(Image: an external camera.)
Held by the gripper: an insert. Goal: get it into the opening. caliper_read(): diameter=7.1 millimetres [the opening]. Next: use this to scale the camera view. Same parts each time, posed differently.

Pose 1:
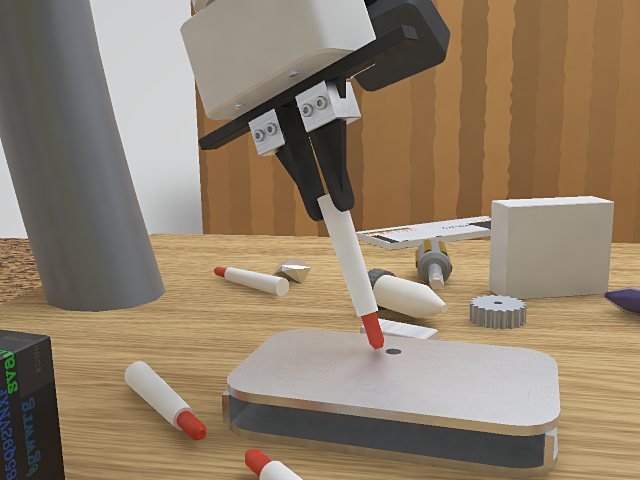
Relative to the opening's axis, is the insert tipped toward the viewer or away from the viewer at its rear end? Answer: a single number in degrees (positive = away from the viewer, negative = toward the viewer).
13.0
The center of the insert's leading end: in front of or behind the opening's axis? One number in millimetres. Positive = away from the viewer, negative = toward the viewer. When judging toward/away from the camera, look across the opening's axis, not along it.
0.1

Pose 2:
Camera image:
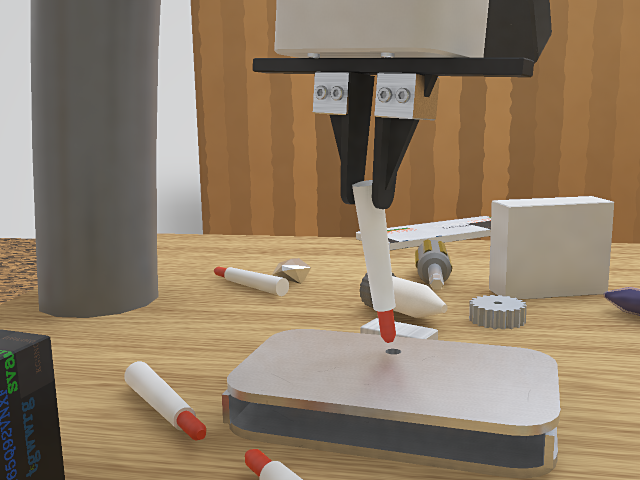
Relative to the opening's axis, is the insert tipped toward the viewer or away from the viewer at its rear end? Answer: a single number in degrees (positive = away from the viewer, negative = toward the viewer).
-3.8
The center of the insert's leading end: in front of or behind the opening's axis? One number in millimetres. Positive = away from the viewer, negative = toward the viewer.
0.2

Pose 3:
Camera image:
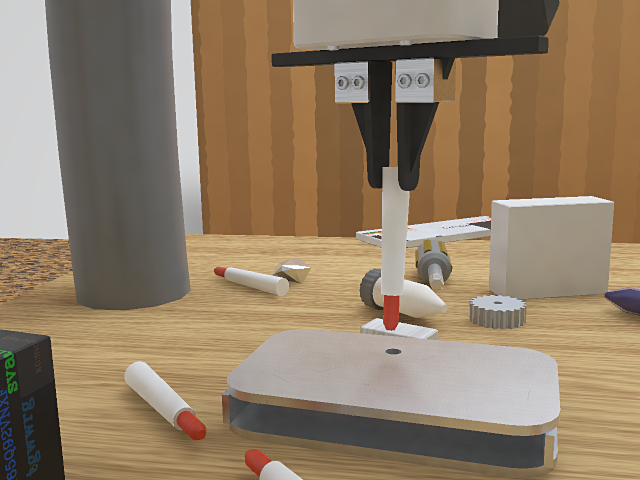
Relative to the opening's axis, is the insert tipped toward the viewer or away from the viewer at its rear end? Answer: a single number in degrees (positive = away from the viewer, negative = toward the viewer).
7.1
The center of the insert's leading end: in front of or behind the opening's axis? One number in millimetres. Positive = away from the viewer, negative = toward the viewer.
1.6

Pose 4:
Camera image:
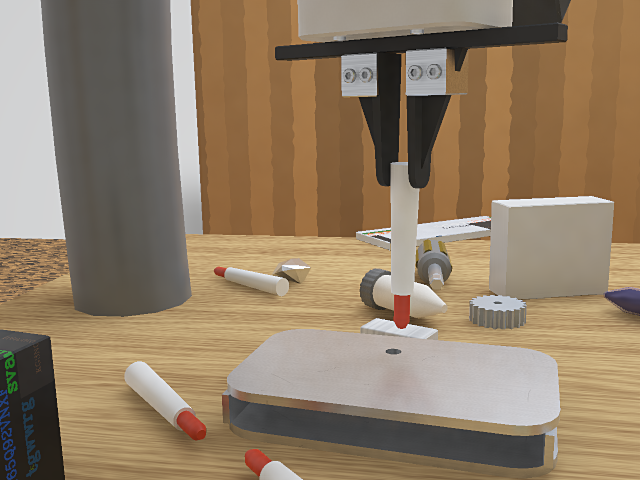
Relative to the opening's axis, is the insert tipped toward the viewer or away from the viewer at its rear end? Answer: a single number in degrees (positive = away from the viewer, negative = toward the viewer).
-1.0
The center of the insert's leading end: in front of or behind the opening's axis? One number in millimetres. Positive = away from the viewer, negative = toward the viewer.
-1.7

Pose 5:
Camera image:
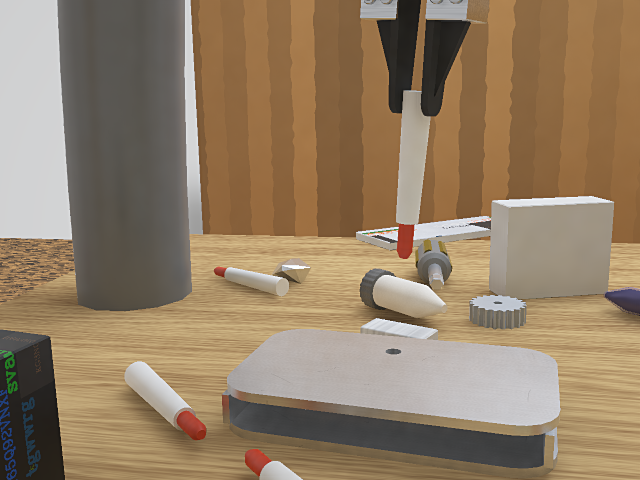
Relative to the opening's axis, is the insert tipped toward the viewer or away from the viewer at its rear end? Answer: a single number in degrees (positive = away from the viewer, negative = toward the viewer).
-2.4
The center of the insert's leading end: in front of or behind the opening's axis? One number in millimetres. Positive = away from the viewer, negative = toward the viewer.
6.3

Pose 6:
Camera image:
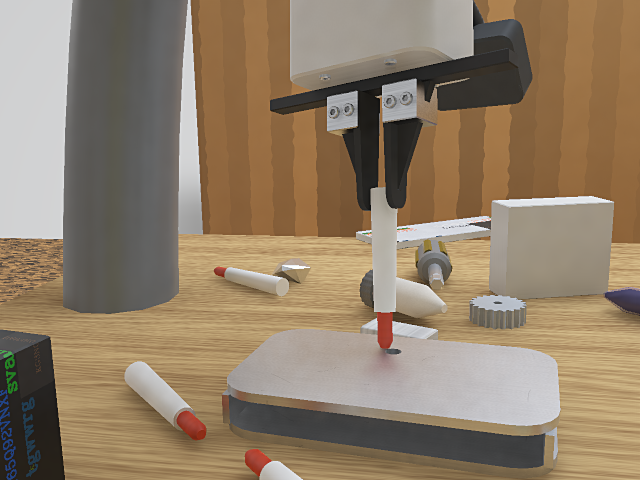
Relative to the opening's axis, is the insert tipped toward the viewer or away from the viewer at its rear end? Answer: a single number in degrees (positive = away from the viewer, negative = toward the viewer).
15.7
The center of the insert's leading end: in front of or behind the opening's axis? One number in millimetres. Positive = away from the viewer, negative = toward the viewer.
2.4

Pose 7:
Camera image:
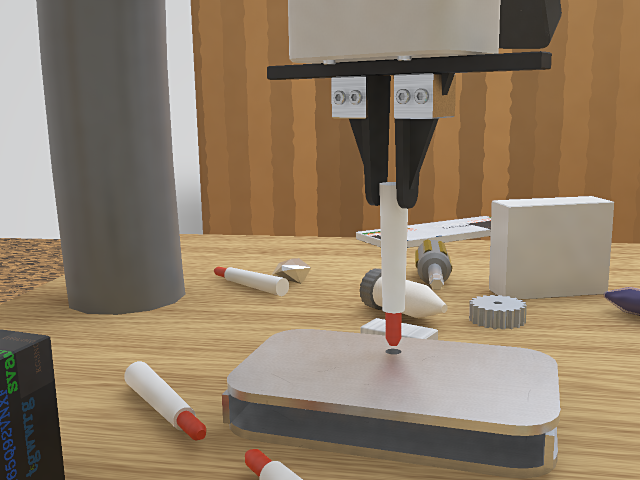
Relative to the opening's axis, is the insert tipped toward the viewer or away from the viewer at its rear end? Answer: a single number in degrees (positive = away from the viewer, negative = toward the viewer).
0.0
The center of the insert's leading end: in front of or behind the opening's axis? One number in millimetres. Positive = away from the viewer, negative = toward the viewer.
0.0

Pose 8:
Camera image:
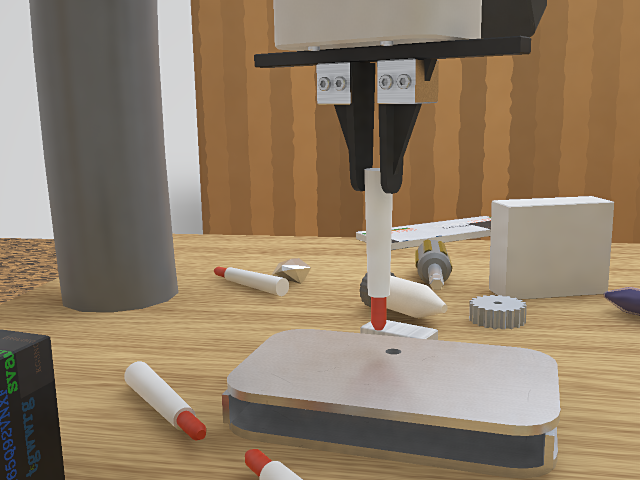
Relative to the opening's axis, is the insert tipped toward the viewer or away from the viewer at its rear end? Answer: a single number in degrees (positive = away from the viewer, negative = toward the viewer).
0.0
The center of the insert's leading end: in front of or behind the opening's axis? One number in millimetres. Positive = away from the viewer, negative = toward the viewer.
4.3
